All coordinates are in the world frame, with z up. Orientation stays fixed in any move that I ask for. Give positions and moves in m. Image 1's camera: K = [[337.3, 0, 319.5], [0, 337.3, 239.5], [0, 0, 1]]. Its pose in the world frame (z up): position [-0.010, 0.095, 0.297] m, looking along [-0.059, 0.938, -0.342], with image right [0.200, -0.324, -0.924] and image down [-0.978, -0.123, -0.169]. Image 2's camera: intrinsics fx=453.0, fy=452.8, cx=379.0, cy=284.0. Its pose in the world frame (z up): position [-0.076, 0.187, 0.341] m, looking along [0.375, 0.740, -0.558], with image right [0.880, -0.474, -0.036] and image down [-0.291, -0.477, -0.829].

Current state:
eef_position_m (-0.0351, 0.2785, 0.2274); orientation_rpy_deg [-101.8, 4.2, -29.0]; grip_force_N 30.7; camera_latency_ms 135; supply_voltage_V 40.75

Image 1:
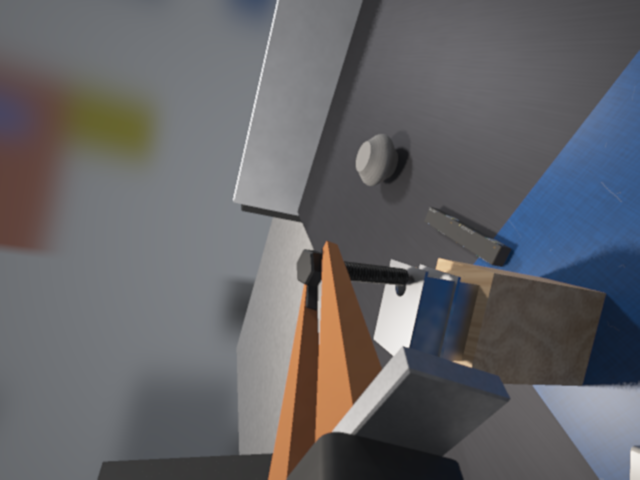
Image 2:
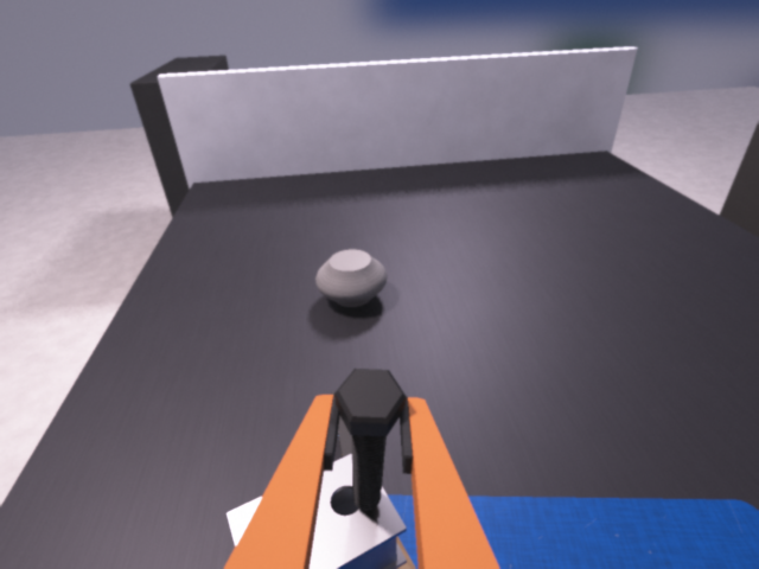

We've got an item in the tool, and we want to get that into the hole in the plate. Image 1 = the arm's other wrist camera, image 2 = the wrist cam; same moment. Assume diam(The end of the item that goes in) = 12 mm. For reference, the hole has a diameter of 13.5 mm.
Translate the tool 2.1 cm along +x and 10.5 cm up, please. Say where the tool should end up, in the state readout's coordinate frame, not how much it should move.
(-0.0141, 0.2785, 0.3324)
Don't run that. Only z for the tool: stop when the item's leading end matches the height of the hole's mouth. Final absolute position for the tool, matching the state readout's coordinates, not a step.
(-0.0351, 0.2785, 0.2246)
